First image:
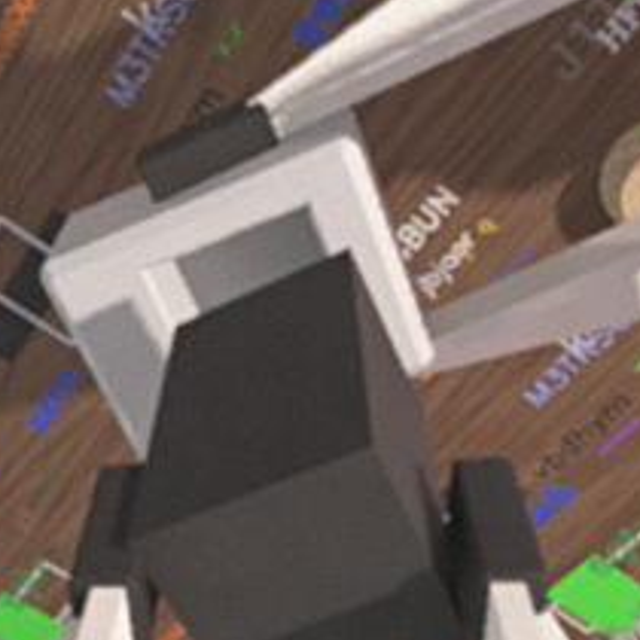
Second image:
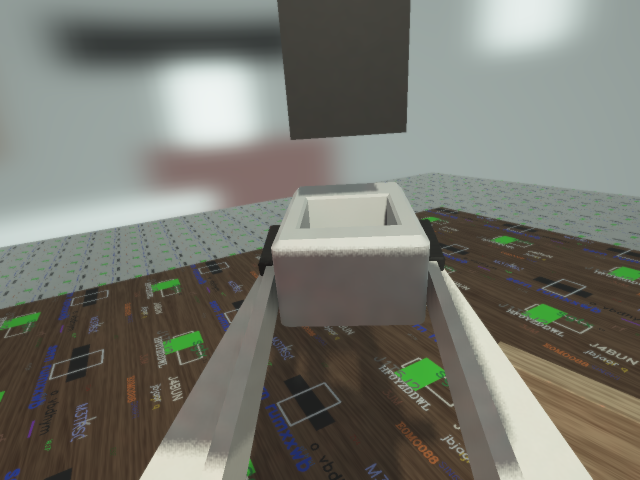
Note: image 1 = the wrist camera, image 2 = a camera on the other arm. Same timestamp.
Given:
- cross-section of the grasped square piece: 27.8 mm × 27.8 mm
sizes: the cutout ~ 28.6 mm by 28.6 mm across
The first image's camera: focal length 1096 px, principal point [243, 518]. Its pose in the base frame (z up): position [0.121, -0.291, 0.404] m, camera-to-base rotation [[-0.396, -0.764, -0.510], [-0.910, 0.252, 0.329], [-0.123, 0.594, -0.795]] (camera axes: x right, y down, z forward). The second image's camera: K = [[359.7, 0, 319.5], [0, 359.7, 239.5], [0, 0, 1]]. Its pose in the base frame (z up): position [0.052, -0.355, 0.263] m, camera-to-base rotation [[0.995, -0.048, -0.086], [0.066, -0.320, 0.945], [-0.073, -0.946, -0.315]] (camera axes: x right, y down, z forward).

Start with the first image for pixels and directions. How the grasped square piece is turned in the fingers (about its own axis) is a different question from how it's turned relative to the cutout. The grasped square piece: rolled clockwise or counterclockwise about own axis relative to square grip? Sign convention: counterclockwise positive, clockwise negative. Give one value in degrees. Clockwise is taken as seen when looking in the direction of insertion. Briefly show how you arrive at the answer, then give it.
Across its tip, its midline runs from [217, 402] to [387, 329]
Square in the fingers, that would run from [207, 368] to [394, 364]
So it's rolled about 24° counterclockwise
So: 24

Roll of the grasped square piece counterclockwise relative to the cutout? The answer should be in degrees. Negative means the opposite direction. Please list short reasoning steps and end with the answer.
Across its tip, its midline runs from [217, 402] to [387, 329]
Matched to the cutout, that would run from [215, 398] to [389, 334]
So it's rolled about 3° counterclockwise
So: 3

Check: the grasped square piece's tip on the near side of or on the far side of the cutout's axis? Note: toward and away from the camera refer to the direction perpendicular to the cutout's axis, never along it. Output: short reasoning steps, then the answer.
The first image: tip at [300, 366], cutout at [258, 315]
The second image: tip at [344, 128], cutout at [347, 209]
Let g be the gap along the axis, d the offset away from the first image's camera, and s the offset to the right in the first image
s ≈ 7.0 mm
In the first image it looks 7.1 mm out along the axis: 0.4 g + 0.92 d - 0.04 s = 7.1
In the second image it looks 22.0 mm out along the axis: 0.94 g + 0.13 d - 0.3 s = 22.0
Solving: g = 26.1 mm, d = -3.3 mm
So: near side
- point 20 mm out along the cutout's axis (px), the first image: [254, 367]
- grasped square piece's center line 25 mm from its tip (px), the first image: [301, 451]
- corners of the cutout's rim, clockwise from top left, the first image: [146, 271], [305, 206], [366, 357], [216, 412]
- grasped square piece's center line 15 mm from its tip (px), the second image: [342, 68]
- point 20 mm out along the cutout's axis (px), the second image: [345, 146]
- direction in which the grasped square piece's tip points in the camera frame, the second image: [0.07, 0.91, 0.41]
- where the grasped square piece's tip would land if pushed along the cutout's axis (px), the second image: [348, 217]
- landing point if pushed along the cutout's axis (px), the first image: [300, 298]

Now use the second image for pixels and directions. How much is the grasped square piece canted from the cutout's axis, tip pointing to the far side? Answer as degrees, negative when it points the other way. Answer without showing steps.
0
